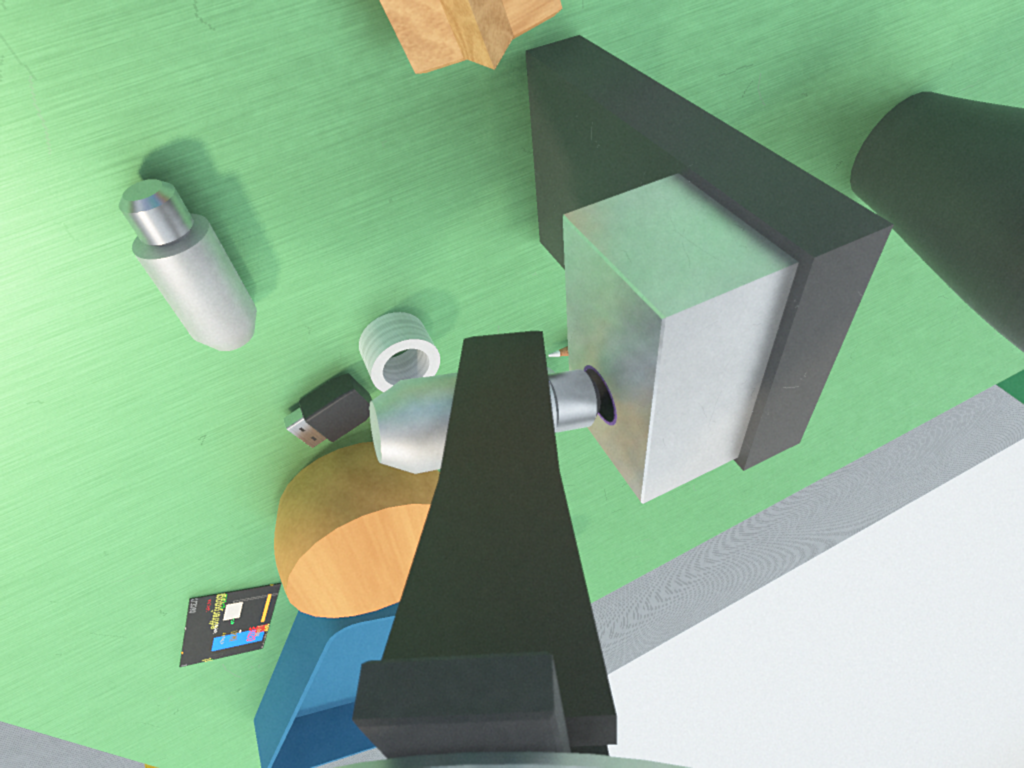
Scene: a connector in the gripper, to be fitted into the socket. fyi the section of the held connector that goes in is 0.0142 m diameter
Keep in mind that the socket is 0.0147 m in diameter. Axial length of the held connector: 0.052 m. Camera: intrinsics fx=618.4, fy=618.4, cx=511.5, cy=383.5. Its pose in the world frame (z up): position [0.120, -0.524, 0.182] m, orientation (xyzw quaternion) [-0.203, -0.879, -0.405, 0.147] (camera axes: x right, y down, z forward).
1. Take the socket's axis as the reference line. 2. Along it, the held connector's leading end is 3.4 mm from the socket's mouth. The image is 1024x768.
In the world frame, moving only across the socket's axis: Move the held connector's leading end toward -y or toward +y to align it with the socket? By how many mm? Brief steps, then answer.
Move toward the bottom of the picture ≈ 0.5 mm, along [0.09, 0.58, 0.81]
Move away from the viewer ≈ 3.1 mm, along [0.13, 0.80, -0.59]
y: 0.5 × 0.58 + 3.1 × 0.8 = 2.8 mm
Answer: 2.8 mm +y
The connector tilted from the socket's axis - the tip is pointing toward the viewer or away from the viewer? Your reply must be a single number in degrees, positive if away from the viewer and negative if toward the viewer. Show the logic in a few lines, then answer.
If it were straight, the connector would be seen about 71° from end-on
It's seen about 63° from end-on
Its rear end leans 71 - 63 = 8° toward the viewer, so its tip points away from the viewer
Answer: 8
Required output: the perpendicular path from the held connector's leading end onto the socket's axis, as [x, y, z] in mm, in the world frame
[0.4, 2.8, -1.3]
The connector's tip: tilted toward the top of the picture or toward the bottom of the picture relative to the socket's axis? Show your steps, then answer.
Tip at (590, 396)
50 mm back along its center line: (386, 430)
If it were straight, that would be at (398, 480)
The difference has a component of 49.8 px toward the top of the picture
At about 4.49 px/mm, that's 49.8 / 4.49 = 11.1 mm
Its rear end leans asin(11.1 / 50) = 13° that way, so its tip points toward the bottom of the picture
Answer: Down
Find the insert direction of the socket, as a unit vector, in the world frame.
[-0.99, 0.16, 0.00]
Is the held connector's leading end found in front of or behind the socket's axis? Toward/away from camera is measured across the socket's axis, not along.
In front
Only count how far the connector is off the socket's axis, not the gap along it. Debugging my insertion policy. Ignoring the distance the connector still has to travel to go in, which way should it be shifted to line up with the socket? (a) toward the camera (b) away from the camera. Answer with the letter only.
b
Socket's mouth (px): (599, 395)
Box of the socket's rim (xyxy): [585, 368, 614, 422]
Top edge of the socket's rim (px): (587, 368)
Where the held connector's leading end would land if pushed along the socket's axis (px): (602, 391)
